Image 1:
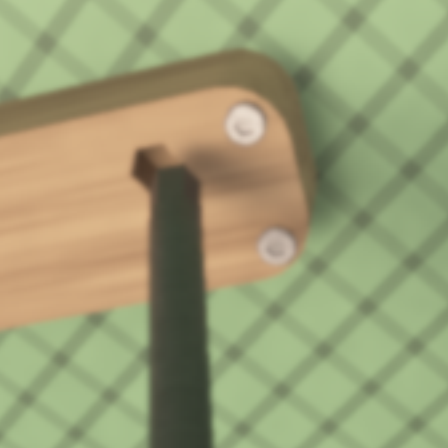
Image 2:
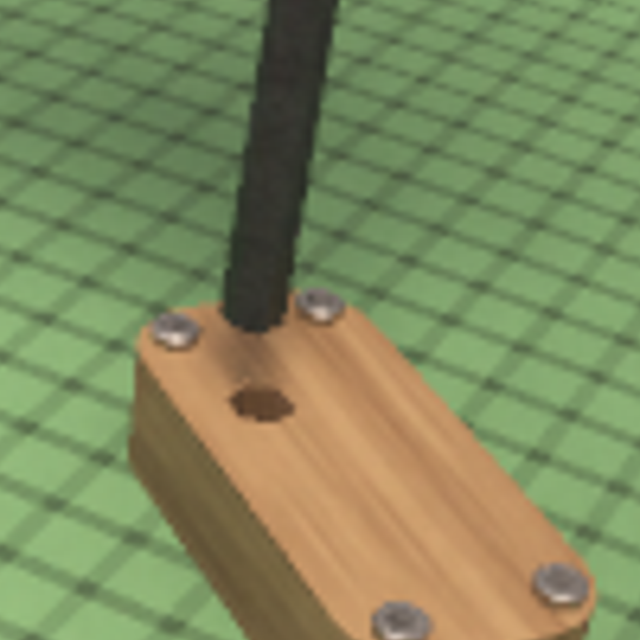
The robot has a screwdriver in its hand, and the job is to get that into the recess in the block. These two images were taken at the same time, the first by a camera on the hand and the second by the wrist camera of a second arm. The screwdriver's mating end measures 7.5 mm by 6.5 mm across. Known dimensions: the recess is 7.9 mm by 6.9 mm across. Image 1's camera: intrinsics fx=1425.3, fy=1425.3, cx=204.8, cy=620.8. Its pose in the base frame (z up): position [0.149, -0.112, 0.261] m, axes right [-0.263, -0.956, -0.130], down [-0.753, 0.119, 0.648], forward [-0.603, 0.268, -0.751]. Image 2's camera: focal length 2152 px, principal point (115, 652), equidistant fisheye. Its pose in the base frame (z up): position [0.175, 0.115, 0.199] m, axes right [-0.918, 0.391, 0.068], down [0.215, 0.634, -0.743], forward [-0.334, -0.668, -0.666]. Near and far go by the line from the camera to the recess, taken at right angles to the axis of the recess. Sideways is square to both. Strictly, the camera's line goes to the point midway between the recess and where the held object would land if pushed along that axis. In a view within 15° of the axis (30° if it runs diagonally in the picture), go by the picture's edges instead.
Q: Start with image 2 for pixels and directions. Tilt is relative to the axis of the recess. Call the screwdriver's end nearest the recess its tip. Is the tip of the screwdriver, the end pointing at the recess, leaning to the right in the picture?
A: No
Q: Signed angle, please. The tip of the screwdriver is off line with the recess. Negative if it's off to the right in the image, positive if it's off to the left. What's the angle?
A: 2°
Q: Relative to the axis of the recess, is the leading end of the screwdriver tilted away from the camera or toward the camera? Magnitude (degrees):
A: Toward, 10°
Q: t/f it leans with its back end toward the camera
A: false
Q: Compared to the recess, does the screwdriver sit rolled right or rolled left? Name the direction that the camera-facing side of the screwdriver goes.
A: Left
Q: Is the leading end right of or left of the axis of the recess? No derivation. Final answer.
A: Left
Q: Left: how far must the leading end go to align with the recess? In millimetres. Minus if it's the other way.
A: -2.3
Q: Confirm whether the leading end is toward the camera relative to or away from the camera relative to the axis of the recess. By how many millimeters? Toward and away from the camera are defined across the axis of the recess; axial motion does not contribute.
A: Away, 3.6 mm
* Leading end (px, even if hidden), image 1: (174, 184)
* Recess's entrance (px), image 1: (155, 169)
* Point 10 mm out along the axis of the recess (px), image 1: (144, 197)
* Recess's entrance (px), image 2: (261, 402)
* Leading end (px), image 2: (250, 322)
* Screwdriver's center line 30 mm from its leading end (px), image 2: (292, 68)
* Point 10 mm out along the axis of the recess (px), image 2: (271, 328)
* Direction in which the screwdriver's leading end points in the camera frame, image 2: [-0.12, 0.84, 0.53]
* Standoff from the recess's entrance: 8.1 mm
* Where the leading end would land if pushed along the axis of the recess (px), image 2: (243, 381)
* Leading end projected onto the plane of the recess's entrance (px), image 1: (182, 161)
